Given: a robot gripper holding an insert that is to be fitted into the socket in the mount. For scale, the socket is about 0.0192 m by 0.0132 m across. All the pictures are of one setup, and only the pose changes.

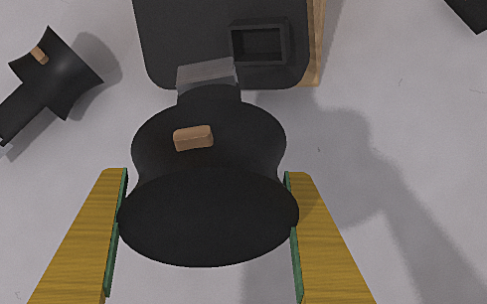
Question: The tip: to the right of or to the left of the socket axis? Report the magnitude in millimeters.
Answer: left, 8.7 mm

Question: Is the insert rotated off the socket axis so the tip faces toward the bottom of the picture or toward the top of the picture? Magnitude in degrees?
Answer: up, 7.4°

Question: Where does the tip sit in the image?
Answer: (209,76)

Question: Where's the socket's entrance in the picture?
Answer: (256,45)

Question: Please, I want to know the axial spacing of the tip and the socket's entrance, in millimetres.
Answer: 32.3 mm

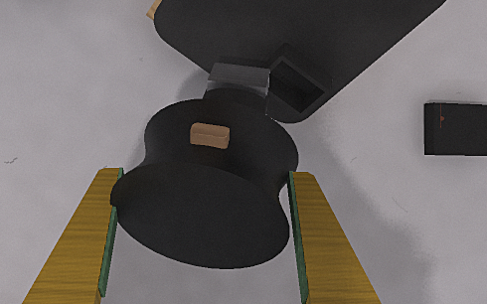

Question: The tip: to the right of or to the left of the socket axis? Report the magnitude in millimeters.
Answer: left, 17.3 mm

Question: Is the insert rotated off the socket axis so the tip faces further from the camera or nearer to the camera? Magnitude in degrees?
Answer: further, 5.1°

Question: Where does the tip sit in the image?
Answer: (241,81)

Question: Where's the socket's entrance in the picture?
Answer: (291,87)

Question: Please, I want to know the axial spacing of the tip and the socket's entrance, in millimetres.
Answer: 9.3 mm

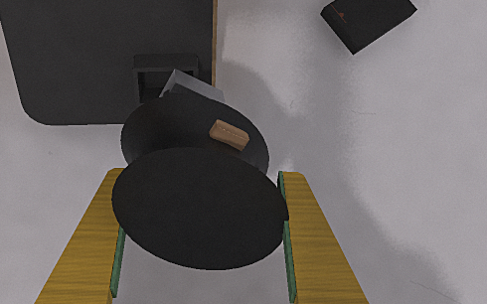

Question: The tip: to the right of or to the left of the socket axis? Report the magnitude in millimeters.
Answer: right, 8.4 mm

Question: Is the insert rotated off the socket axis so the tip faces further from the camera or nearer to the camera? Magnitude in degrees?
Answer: further, 9.3°

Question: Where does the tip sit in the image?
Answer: (190,93)

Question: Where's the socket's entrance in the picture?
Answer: (166,87)

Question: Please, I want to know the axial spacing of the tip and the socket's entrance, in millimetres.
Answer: 1.7 mm

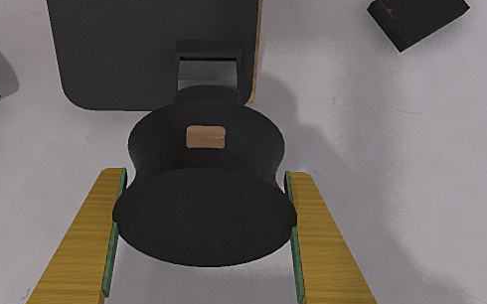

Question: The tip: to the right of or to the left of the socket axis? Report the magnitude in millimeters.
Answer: 0.0 mm

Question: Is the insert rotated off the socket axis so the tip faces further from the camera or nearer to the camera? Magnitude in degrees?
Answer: 0.0°

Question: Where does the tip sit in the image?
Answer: (207,76)

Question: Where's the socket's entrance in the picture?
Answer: (207,73)

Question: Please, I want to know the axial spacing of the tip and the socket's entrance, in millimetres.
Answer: 1.6 mm

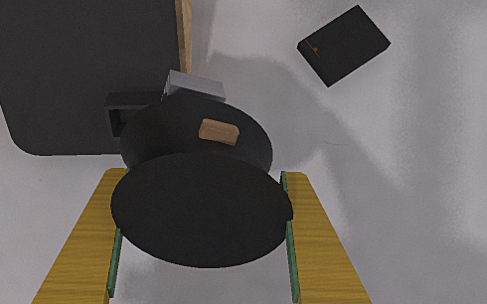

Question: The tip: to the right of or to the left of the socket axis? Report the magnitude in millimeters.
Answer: right, 18.3 mm

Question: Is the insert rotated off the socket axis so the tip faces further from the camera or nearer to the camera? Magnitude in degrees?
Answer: further, 7.6°

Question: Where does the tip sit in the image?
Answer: (191,91)

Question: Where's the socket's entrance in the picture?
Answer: (135,123)

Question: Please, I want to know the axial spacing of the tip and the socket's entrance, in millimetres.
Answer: 5.0 mm

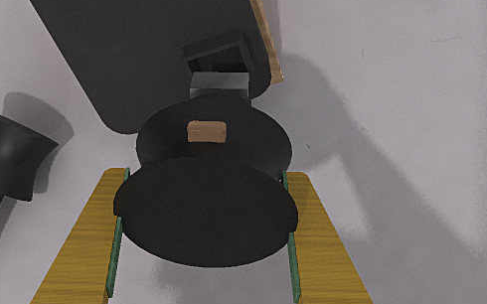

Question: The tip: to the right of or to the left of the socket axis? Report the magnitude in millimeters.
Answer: right, 1.0 mm

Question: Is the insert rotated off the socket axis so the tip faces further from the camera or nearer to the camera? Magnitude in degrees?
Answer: further, 5.5°

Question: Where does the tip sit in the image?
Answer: (221,88)

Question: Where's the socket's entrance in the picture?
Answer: (218,68)

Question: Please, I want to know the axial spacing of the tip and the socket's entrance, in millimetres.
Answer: 9.1 mm

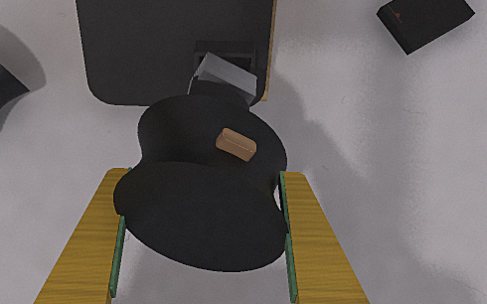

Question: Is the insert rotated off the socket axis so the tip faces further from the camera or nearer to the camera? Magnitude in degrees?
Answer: further, 0.1°

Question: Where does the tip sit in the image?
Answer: (223,77)

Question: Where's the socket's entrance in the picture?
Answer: (224,72)

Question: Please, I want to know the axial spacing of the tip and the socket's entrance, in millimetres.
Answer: 13.5 mm

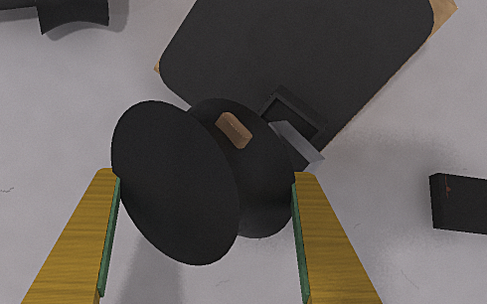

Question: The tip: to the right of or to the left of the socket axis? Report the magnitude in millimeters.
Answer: right, 6.8 mm

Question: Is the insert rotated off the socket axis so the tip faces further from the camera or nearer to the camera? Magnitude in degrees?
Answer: further, 8.0°

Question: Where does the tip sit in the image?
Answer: (295,152)

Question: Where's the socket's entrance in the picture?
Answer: (286,126)

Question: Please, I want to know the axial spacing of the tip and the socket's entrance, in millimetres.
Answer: 12.4 mm
